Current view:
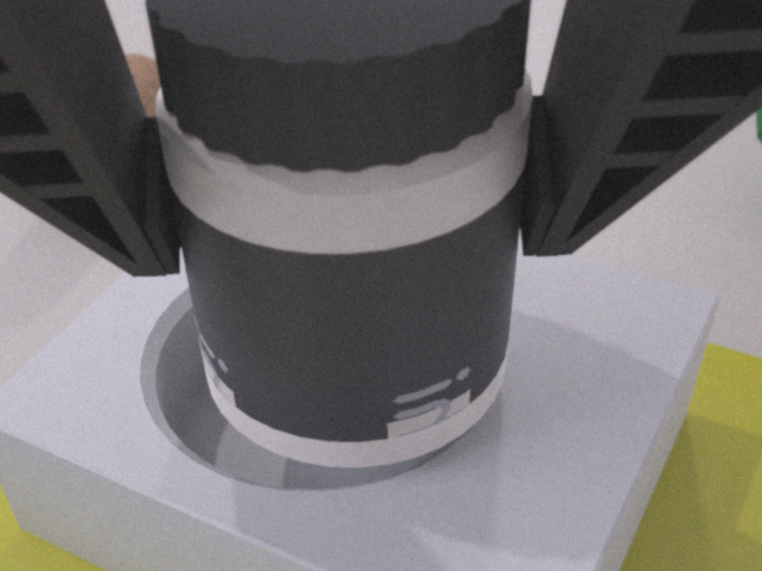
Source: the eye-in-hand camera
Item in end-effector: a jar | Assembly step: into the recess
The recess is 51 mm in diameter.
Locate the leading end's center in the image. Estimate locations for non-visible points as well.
x=355, y=363

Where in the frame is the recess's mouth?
x=319, y=351

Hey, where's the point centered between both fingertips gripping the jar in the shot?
x=348, y=215

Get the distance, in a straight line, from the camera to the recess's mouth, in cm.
15.5 cm

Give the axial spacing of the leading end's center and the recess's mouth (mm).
1.1 mm

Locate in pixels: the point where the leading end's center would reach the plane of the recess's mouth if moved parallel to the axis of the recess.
x=355, y=368

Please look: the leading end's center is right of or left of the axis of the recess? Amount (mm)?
right, 5.3 mm

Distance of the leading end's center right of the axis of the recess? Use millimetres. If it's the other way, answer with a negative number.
5.3

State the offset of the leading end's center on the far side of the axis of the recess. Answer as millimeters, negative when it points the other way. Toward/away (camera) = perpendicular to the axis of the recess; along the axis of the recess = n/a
-4.3

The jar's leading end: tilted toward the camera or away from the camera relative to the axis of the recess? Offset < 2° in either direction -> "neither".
neither
